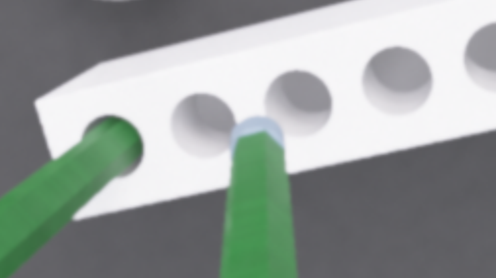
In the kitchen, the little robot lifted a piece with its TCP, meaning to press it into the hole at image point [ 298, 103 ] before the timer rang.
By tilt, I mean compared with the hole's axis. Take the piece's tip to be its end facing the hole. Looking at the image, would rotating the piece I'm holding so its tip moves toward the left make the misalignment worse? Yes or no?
Yes

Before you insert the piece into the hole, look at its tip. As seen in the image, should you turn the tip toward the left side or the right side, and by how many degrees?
The right side, 10 degrees

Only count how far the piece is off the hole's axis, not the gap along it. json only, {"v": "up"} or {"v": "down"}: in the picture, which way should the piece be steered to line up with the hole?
{"v": "up"}

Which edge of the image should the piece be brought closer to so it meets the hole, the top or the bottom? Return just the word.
top

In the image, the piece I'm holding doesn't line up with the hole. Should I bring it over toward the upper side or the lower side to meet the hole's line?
upper

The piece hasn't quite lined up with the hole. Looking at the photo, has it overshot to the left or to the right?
It has overshot to the left.
